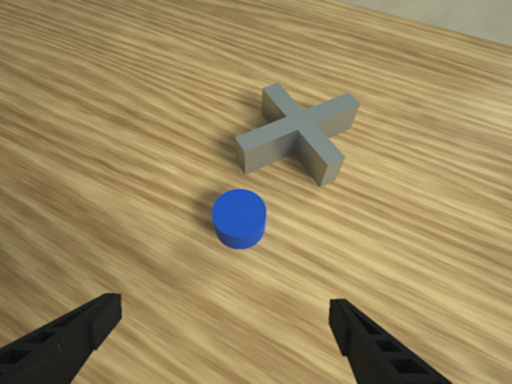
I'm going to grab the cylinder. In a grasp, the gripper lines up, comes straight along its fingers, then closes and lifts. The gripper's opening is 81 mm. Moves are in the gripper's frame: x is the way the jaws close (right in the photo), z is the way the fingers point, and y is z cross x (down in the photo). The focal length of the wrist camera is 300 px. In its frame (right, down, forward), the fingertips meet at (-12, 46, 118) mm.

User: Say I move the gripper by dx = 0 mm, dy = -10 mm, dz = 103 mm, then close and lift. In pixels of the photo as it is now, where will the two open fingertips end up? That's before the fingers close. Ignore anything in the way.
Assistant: (184, 220) and (295, 223)

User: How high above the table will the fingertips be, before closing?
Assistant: 32 mm

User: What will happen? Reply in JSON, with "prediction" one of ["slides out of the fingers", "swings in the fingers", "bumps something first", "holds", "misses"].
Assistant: {"prediction": "misses"}

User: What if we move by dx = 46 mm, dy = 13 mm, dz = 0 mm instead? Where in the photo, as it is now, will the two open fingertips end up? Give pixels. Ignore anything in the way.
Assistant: (238, 338) and (441, 343)

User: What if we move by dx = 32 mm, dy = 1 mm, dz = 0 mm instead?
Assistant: (204, 311) and (409, 316)

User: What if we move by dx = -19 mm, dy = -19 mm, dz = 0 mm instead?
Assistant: (71, 257) and (283, 263)
